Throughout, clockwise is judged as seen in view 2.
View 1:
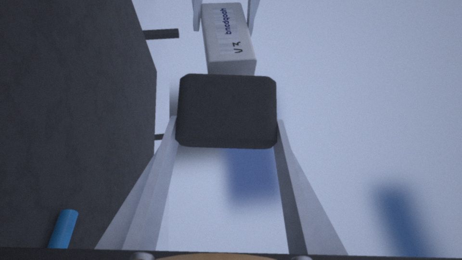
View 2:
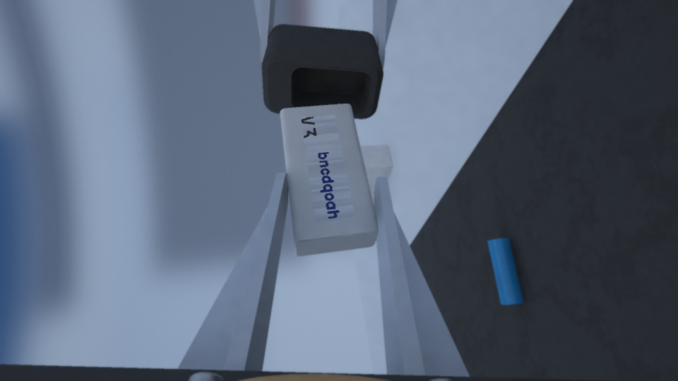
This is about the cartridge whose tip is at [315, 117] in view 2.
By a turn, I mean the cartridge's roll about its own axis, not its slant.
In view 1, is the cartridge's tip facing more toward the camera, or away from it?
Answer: Toward
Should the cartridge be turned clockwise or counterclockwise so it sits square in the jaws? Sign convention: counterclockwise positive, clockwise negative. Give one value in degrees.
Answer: 2
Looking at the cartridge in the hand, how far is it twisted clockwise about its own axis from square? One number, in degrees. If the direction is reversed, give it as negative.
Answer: 2
